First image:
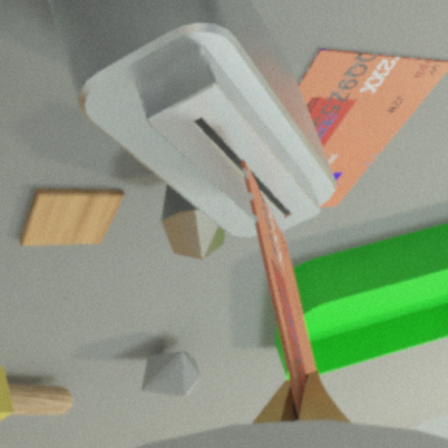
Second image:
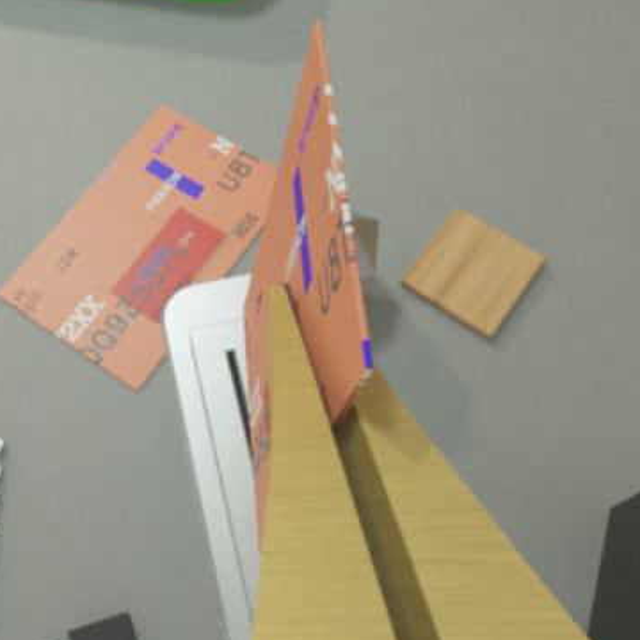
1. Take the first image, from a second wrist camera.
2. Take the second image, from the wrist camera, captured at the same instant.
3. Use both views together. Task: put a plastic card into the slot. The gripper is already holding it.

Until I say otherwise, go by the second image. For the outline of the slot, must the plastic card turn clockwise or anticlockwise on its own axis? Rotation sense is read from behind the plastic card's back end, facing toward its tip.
Anticlockwise
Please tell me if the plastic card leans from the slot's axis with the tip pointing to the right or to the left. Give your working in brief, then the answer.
Tip at (251, 422)
50 mm back along its center line: (292, 308)
If it were straight, that would be at (258, 329)
The difference has a component of 32.3 px to the right
At about 6.29 px/mm, that's 32.3 / 6.29 = 5.1 mm
Its back end leans asin(5.1 / 50) = 6° that way, so its tip points to the left
Answer: Left
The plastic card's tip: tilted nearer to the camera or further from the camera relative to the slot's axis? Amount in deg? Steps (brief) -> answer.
If it were straight, the plastic card would be seen about 17° from end-on
It's seen about 23° from end-on
Its back end leans 23 - 17 = 6° further from the camera, so its tip points nearer to the camera
Answer: Nearer, 6°
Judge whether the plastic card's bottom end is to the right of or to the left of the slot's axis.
Left
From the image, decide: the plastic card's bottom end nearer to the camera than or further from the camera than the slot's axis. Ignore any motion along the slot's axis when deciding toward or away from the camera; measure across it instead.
Further
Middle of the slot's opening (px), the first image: (249, 174)
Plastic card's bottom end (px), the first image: (266, 206)
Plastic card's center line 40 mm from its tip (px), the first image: (301, 359)
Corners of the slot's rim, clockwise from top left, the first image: (194, 123), (202, 119), (290, 213), (284, 216)
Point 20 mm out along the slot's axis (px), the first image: (274, 247)
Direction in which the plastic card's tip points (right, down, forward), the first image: [-0.22, -0.96, 0.19]
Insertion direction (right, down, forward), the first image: [-0.32, -0.91, 0.27]
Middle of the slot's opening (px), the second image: (258, 469)
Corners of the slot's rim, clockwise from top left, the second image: (226, 353), (234, 352), (294, 602), (285, 603)
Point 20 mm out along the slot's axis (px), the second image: (261, 443)
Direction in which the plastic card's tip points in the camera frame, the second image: [-0.04, 0.52, 0.85]
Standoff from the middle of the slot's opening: 4.7 mm
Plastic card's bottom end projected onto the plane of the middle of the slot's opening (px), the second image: (251, 428)
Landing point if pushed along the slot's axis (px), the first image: (260, 190)
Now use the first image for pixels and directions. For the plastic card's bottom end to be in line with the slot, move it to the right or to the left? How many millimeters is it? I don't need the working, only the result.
Left, 1.4 mm
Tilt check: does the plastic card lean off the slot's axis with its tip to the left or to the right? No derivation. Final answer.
Right
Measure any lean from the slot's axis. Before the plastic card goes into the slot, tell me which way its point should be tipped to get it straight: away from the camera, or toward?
Away
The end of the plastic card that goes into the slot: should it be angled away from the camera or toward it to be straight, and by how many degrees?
Away from the camera, 4°
